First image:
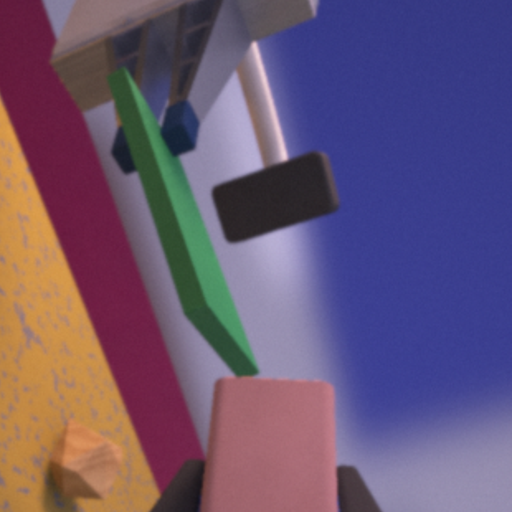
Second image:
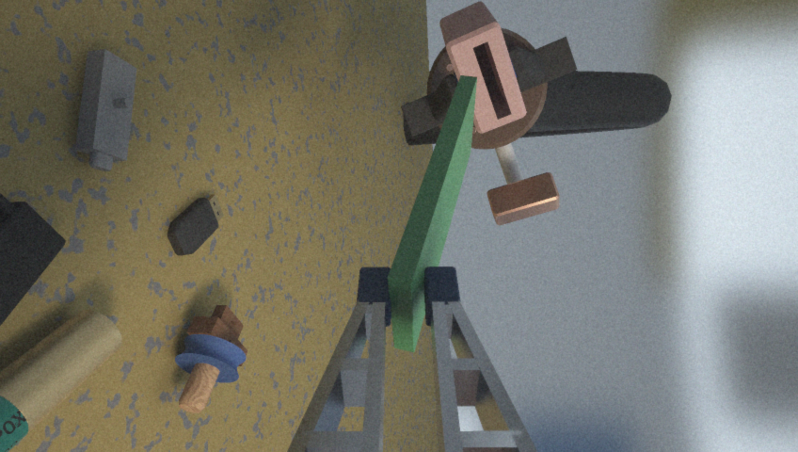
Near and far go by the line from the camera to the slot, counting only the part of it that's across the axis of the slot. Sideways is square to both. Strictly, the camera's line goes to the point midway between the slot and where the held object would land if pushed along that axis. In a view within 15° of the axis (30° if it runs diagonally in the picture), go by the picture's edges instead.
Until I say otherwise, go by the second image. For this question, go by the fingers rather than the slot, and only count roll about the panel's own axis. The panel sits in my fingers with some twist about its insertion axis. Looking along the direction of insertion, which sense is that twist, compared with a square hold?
Counterclockwise
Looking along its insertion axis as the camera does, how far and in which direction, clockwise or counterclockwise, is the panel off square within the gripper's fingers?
It's 2° counterclockwise off square in the fingers.
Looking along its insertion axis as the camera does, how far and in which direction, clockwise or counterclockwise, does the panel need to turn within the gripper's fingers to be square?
It needs to turn 2° clockwise in the fingers.
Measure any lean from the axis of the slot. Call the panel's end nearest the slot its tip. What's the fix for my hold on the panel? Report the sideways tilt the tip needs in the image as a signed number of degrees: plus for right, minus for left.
-20°
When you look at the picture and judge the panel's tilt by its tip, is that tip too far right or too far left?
The tip is too far right.
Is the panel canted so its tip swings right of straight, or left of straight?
Right
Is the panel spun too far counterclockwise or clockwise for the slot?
Clockwise
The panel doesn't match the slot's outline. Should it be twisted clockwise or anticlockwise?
anticlockwise
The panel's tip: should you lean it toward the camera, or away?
away
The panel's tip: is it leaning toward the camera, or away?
toward
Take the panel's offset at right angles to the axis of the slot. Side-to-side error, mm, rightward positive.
-15.1 mm
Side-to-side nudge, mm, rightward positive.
15.1 mm
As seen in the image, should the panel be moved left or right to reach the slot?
Right
